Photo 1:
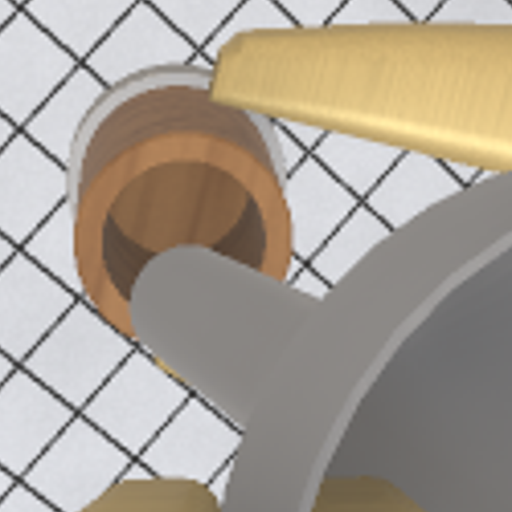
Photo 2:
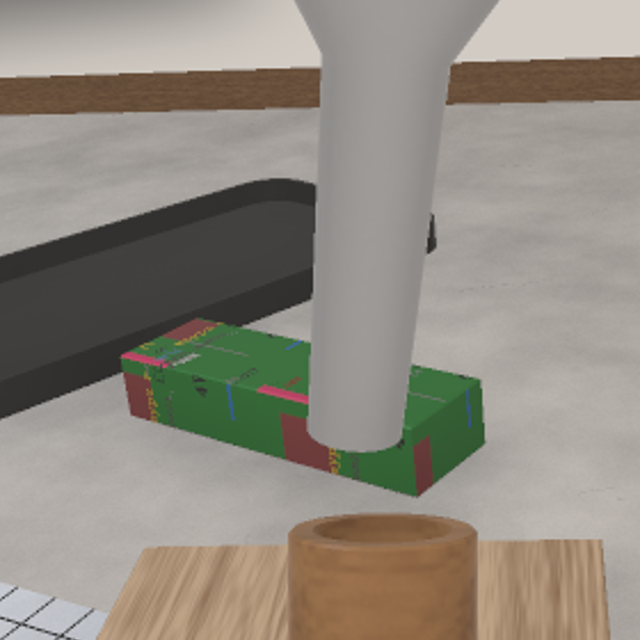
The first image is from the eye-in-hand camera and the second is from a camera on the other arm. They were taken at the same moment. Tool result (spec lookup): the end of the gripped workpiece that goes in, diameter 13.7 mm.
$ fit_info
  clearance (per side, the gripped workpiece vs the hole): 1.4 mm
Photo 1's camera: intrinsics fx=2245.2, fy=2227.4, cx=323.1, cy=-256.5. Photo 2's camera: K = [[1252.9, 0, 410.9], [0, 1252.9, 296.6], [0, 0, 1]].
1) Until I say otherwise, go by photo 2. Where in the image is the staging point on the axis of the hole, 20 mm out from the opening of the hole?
(382, 357)
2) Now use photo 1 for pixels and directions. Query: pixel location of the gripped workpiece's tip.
(184, 302)
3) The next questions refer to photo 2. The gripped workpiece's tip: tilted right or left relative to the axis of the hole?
Left
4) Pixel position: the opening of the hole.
(382, 528)
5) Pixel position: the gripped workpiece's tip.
(354, 431)
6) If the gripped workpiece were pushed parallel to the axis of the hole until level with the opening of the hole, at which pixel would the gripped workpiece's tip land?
(354, 529)
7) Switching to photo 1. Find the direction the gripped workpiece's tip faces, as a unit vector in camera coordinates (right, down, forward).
[-0.40, 0.01, 0.92]
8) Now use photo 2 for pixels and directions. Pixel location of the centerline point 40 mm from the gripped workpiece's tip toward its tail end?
(383, 88)
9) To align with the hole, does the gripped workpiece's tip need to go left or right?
Right
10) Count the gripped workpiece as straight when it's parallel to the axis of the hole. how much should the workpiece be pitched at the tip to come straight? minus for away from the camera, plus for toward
+18°
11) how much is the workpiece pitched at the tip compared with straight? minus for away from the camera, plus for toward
-18°
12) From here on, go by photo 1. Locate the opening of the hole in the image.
(183, 241)
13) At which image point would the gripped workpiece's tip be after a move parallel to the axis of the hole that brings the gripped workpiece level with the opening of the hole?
(181, 274)
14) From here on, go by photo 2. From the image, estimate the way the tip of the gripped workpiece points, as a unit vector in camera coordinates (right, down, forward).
[-0.09, 0.95, 0.31]
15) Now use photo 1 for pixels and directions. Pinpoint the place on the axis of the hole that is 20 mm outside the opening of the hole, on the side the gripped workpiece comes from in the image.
(189, 289)
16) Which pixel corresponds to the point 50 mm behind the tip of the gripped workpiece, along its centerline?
(415, 447)
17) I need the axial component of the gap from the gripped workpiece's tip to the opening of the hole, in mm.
11.4 mm
